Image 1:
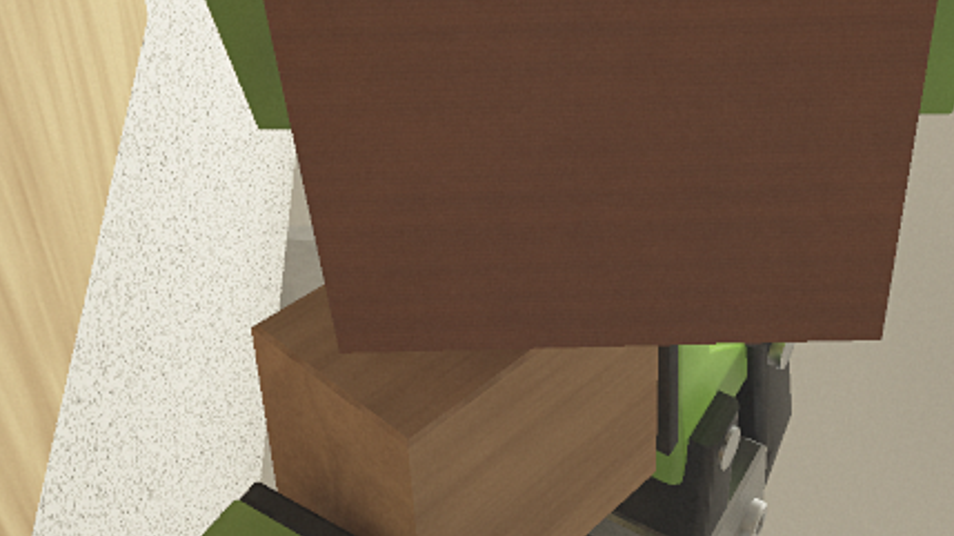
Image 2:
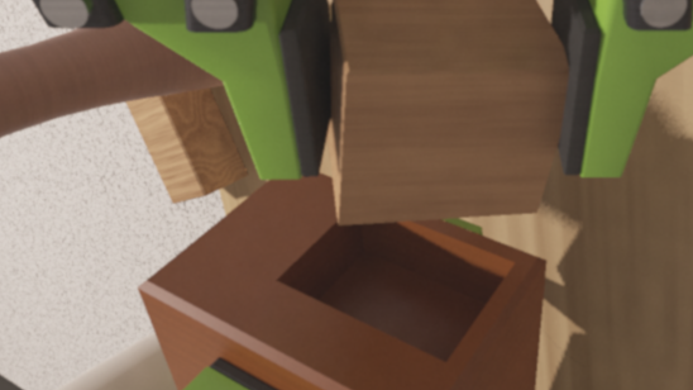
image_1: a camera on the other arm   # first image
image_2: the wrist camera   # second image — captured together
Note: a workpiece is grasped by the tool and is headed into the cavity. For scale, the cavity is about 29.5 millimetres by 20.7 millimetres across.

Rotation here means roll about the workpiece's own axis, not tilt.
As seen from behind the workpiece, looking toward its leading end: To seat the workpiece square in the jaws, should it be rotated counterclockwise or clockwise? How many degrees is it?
clockwise, 11°
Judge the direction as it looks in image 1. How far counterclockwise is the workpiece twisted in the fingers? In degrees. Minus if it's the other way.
-11
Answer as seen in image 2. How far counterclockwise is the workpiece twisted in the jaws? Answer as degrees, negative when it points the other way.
11
